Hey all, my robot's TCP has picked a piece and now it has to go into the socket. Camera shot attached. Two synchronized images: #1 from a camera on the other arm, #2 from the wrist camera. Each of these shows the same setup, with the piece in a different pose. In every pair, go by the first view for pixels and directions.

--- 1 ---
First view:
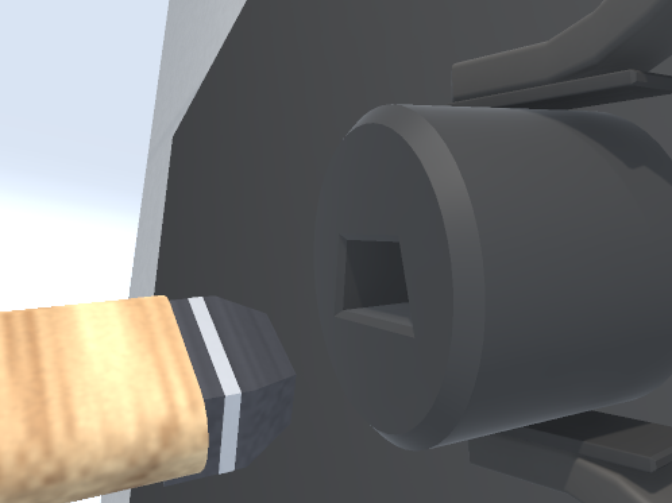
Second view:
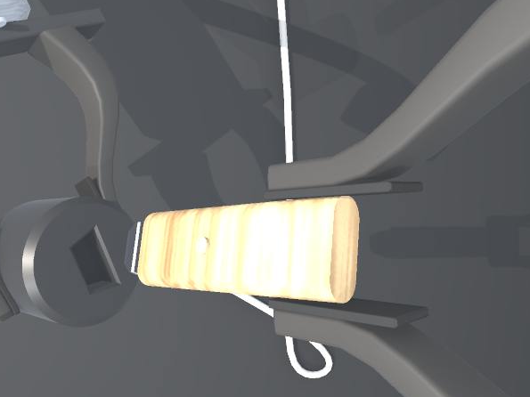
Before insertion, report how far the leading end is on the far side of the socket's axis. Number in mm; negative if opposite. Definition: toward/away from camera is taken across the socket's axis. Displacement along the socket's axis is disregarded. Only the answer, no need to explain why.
0
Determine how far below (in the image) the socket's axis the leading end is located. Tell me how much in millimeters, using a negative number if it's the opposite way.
8
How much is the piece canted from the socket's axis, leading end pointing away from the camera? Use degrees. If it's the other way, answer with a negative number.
2
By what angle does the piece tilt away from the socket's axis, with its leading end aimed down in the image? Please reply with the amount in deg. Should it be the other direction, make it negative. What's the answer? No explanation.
0
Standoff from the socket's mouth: 12 mm

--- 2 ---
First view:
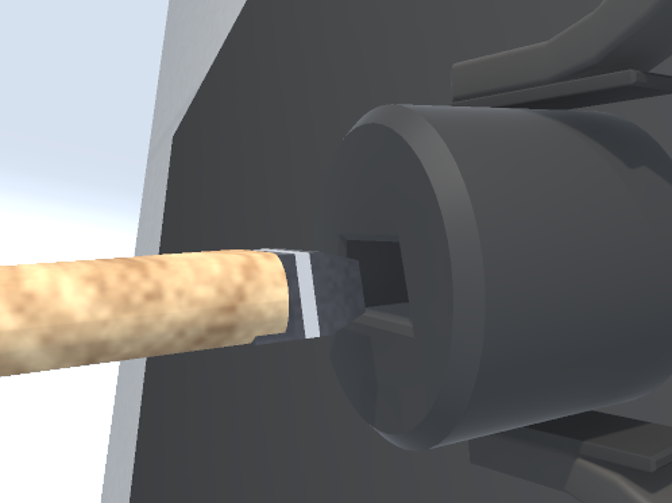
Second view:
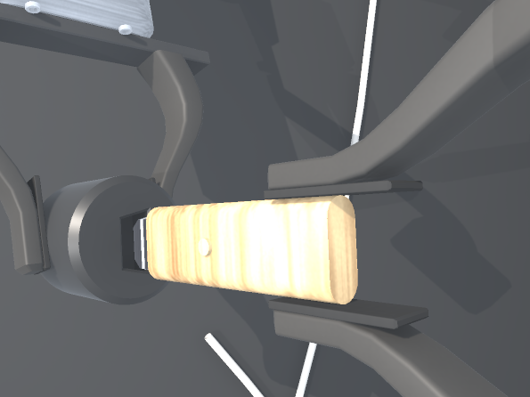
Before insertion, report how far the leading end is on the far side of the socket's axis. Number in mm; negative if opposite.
0
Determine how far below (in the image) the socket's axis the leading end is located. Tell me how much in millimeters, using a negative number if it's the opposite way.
0
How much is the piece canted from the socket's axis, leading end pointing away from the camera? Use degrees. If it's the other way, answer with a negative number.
0
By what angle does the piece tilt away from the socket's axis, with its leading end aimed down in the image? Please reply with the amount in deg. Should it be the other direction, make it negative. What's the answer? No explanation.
0
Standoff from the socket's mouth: 3 mm

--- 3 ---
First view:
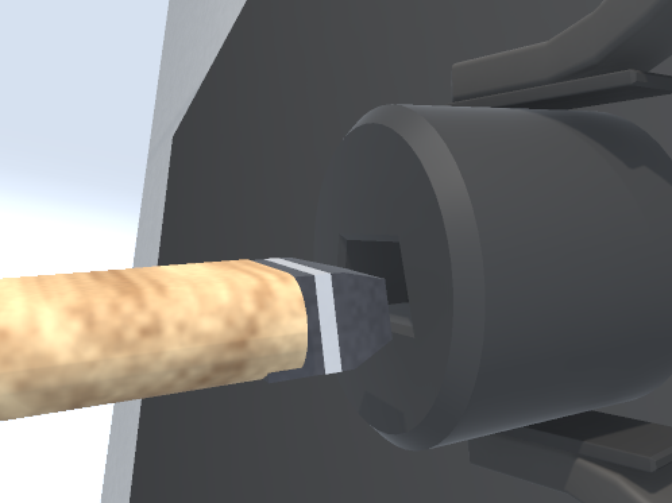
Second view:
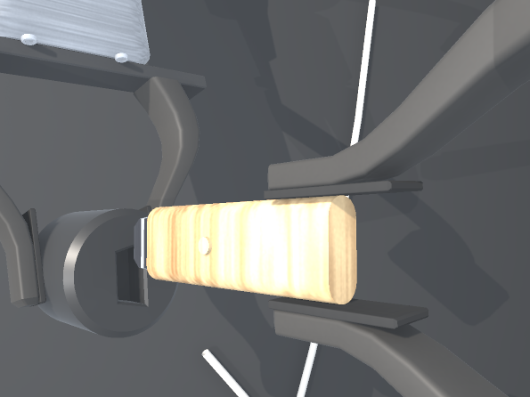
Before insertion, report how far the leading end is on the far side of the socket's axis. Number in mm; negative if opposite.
-10
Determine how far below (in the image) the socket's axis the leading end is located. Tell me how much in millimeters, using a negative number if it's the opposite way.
2
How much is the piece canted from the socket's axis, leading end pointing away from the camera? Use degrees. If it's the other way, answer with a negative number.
0
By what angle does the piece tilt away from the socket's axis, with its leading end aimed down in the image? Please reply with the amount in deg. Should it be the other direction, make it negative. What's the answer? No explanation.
0
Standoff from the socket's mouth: 5 mm

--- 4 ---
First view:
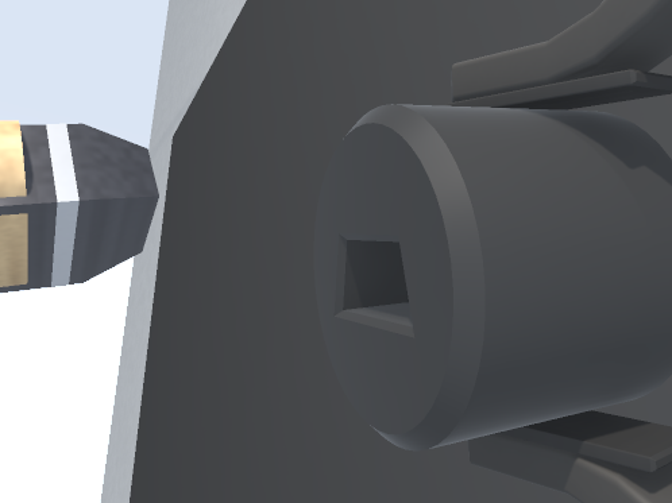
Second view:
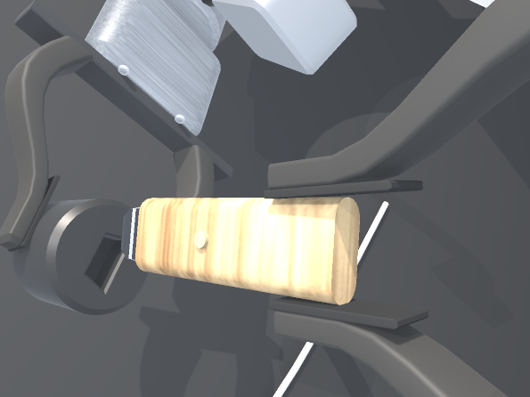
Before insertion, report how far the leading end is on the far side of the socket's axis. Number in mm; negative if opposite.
-6
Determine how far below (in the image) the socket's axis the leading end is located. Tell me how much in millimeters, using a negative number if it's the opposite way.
-10
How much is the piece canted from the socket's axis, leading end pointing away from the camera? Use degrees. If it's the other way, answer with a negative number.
0
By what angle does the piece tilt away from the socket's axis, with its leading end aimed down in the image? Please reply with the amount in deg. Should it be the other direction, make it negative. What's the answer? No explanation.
-2
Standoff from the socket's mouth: 26 mm

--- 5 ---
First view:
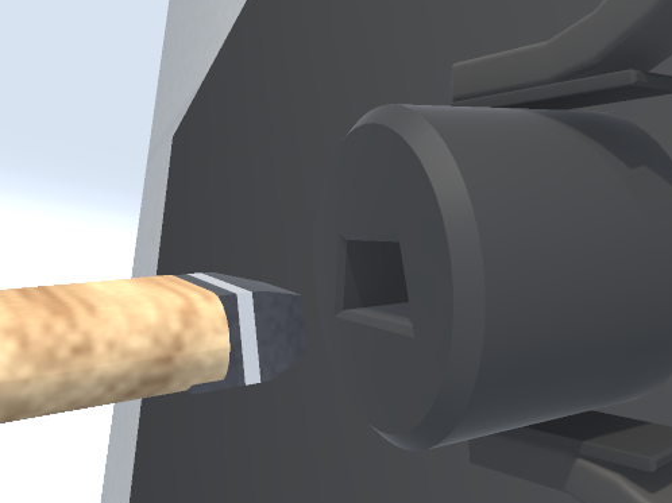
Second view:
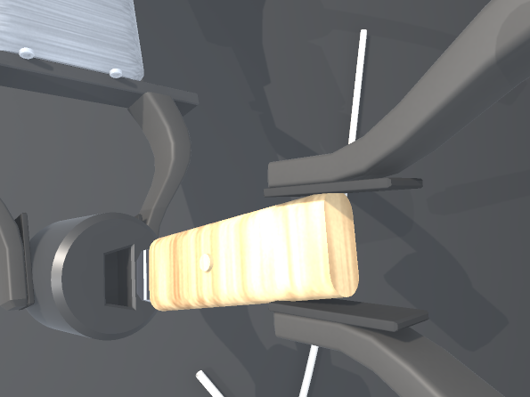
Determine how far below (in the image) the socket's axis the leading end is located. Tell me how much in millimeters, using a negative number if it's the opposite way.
3
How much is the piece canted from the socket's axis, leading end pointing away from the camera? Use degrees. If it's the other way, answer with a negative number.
6
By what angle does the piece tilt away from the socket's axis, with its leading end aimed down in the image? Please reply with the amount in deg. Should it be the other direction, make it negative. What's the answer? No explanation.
0
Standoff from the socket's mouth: 11 mm

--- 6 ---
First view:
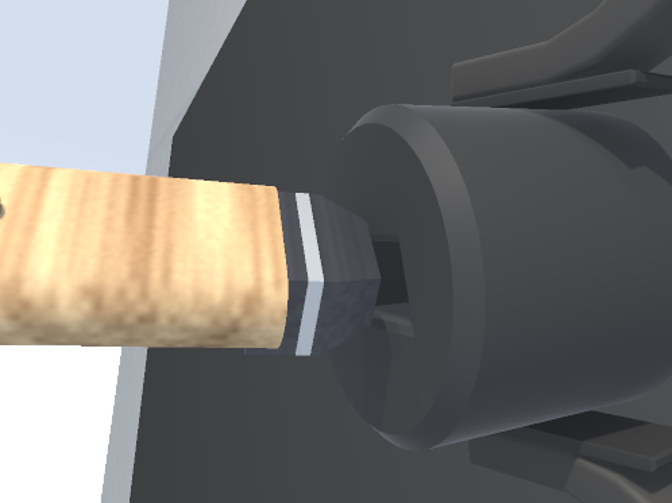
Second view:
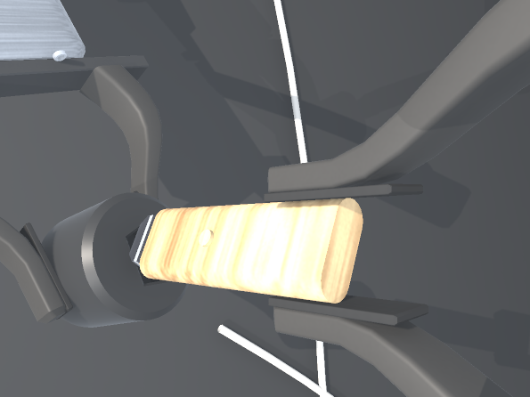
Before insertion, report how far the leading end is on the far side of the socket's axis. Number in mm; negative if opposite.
-5
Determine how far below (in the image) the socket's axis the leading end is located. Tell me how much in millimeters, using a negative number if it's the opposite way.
-2
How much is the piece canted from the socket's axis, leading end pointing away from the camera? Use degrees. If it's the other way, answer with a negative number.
-9
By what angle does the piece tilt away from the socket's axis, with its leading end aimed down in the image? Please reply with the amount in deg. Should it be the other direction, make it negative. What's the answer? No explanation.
8
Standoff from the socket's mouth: 2 mm
